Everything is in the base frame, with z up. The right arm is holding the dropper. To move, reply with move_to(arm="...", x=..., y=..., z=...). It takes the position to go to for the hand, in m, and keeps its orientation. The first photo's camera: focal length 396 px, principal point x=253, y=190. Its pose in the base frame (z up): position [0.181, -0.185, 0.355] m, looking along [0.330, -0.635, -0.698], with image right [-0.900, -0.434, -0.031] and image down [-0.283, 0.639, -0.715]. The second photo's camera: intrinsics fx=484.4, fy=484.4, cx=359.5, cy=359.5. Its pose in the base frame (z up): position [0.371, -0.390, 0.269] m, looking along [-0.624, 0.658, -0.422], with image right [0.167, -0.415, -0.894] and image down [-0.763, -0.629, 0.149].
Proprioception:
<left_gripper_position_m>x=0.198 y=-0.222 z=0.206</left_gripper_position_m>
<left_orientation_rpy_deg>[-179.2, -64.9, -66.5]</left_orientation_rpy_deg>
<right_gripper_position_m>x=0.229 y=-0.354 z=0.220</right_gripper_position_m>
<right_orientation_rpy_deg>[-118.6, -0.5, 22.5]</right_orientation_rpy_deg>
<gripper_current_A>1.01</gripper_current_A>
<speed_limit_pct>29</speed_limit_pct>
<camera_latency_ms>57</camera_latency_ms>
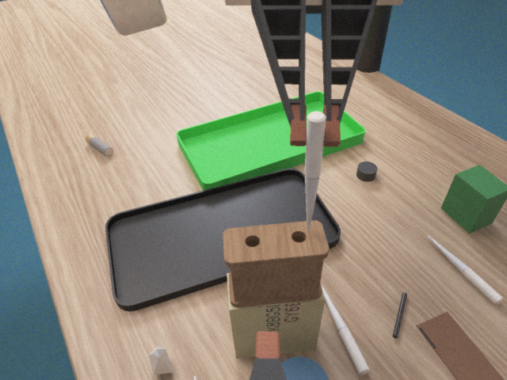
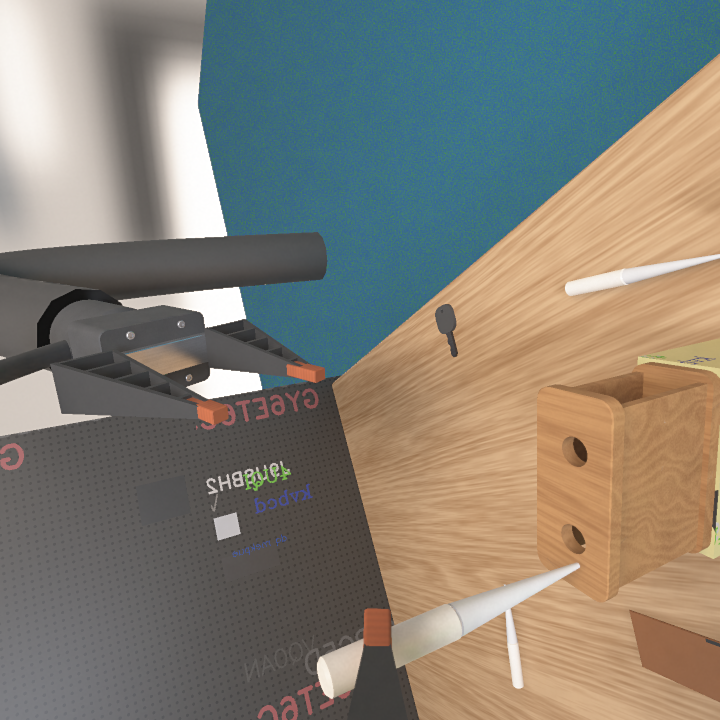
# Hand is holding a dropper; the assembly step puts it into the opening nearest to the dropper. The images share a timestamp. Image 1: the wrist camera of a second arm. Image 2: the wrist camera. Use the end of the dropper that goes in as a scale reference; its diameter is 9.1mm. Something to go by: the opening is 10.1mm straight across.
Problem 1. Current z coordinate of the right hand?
0.220
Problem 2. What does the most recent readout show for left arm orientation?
[-179.2, -64.9, -66.5]
